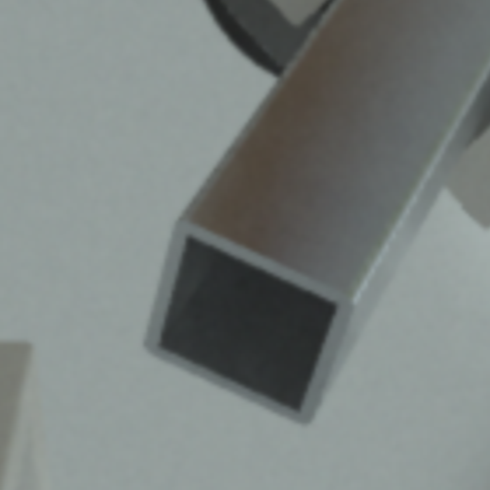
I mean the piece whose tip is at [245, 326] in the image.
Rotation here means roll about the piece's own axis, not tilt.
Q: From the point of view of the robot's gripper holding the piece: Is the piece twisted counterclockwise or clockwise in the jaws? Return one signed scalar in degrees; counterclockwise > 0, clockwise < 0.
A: -28
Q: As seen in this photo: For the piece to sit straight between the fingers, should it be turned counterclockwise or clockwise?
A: Clockwise
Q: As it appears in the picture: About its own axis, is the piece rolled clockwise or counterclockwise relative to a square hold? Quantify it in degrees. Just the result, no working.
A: Counterclockwise, 28 deg
